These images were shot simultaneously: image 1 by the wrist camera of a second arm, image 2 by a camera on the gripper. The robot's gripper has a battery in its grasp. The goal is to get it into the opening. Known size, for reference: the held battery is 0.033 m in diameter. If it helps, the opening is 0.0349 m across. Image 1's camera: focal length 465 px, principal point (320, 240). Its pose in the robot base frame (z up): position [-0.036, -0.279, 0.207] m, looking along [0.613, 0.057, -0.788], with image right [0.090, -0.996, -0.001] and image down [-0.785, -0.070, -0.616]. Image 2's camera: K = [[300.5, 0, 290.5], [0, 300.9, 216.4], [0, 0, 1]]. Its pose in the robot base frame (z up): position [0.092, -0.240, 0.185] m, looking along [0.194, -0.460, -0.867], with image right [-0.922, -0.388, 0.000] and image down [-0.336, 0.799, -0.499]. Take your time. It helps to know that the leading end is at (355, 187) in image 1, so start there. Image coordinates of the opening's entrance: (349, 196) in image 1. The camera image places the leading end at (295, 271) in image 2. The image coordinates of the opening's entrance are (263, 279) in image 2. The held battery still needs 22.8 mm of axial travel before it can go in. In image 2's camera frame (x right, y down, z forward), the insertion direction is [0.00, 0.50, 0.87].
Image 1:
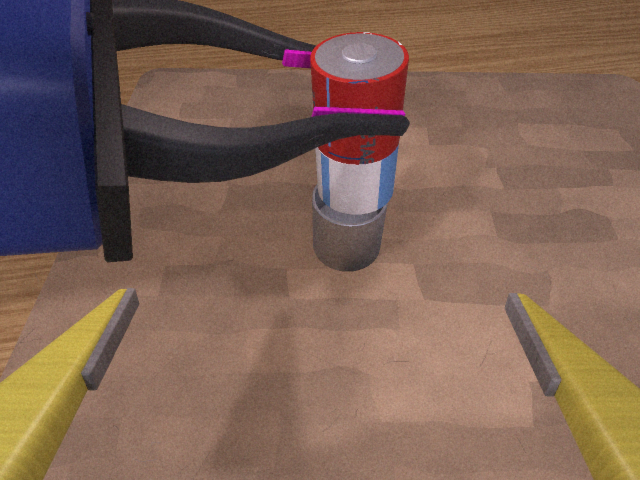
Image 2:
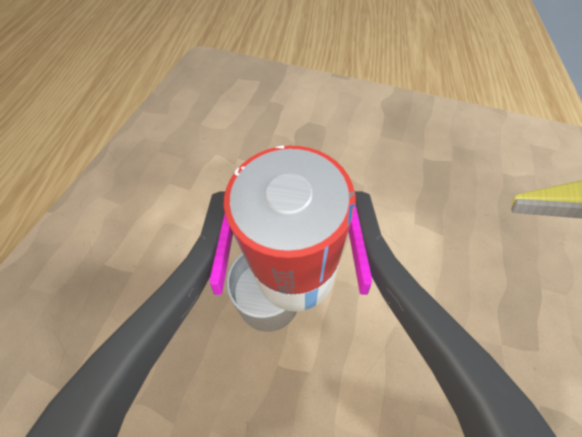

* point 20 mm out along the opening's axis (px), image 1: (352, 166)
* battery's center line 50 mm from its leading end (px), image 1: (358, 84)
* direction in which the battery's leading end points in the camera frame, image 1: [0.04, 0.64, 0.77]
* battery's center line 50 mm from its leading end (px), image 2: (290, 215)
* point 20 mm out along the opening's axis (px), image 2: (260, 264)
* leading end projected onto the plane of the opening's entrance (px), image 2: (294, 287)
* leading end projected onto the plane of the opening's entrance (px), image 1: (352, 221)
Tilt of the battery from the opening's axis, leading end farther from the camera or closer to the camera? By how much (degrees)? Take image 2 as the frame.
farther, 1 deg
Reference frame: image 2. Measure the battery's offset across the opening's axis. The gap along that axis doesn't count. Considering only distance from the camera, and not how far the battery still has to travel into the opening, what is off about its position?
It is too close to the camera
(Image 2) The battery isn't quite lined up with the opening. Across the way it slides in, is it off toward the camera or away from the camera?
toward
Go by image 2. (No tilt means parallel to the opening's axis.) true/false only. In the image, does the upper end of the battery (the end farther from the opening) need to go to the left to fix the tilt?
false
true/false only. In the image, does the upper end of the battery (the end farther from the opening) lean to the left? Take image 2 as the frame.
true
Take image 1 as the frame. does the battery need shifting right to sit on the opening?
no
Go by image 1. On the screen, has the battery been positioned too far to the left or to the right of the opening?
It has been positioned too far to the right.
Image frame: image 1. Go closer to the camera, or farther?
Farther.
